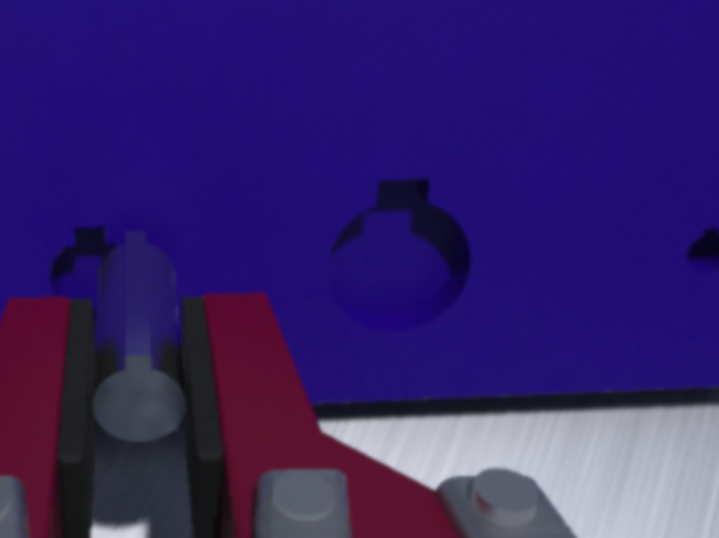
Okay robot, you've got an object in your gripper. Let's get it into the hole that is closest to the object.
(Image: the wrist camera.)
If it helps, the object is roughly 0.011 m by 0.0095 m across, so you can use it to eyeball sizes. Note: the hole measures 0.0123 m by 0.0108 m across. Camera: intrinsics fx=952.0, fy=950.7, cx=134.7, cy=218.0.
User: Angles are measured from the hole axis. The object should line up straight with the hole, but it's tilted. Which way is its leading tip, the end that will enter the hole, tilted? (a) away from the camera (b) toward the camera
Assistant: b

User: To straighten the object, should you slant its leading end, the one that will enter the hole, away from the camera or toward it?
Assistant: away

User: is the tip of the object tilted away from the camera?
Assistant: no

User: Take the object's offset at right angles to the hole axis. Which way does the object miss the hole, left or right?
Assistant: right

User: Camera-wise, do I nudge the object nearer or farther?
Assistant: farther

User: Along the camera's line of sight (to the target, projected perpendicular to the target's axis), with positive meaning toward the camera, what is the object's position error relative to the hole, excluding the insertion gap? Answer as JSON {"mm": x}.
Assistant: {"mm": 2.6}

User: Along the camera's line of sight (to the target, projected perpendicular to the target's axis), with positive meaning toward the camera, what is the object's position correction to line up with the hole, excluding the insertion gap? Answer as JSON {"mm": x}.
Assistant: {"mm": -2.6}
